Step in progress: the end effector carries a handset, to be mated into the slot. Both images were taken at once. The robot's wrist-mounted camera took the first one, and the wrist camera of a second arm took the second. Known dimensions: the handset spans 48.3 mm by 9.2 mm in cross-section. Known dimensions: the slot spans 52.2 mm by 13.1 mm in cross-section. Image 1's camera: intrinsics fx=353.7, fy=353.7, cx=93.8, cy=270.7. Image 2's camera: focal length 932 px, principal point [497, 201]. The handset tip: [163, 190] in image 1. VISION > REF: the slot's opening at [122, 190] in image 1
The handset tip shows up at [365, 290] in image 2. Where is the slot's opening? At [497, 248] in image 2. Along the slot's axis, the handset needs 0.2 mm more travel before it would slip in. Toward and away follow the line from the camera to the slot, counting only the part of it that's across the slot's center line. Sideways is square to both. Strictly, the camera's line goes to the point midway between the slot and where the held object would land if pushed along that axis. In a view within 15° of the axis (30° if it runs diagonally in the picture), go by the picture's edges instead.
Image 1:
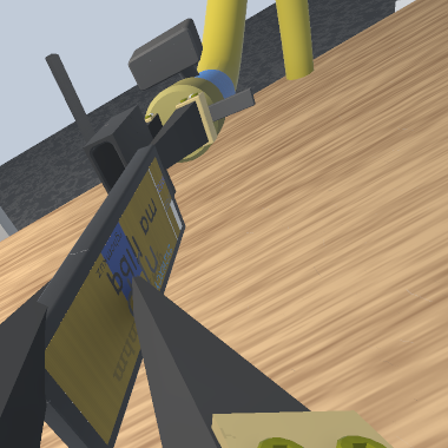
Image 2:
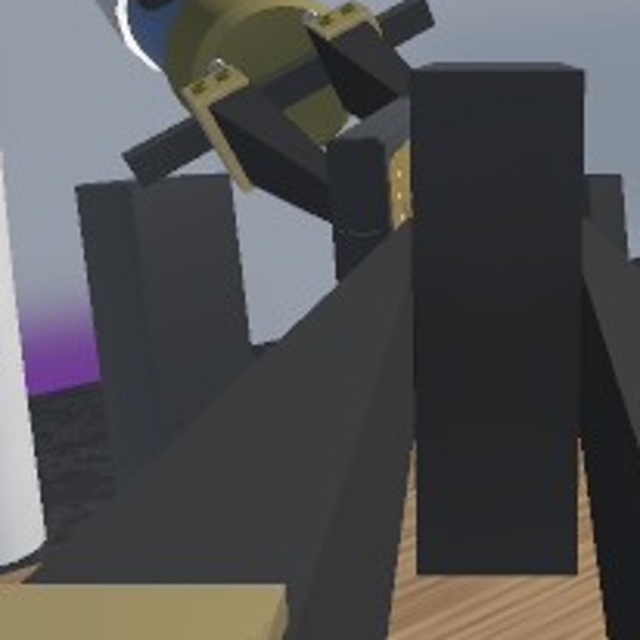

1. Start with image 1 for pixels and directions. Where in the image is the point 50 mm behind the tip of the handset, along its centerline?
[135, 249]
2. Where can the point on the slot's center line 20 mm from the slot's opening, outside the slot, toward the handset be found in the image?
[110, 210]
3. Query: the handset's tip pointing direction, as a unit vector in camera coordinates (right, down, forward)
[0.36, -0.64, 0.68]
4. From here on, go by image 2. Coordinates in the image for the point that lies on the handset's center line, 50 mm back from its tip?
[396, 228]
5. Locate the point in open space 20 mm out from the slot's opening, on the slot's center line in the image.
[497, 223]
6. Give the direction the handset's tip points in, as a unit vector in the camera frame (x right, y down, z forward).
[0.01, 0.17, -0.99]
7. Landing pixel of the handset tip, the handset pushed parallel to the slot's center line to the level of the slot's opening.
[365, 291]
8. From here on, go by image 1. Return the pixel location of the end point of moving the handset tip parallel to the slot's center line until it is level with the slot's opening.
[163, 190]
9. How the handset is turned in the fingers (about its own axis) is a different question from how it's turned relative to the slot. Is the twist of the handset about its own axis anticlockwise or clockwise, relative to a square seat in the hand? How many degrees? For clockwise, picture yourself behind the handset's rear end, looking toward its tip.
anticlockwise, 26.6°
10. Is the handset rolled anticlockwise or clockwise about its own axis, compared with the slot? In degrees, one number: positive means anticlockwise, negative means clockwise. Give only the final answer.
-3.0
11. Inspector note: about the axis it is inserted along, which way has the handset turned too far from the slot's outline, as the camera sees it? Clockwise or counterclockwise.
clockwise
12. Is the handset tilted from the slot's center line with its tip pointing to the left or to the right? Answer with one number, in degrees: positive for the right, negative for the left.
-0.3
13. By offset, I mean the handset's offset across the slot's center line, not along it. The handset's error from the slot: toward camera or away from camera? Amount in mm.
Toward camera, 12 mm.
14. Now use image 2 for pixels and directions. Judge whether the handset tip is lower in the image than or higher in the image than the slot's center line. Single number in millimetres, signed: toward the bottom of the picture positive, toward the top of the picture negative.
7
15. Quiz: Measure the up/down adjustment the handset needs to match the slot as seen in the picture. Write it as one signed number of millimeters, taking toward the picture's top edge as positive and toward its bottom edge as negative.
+7 mm
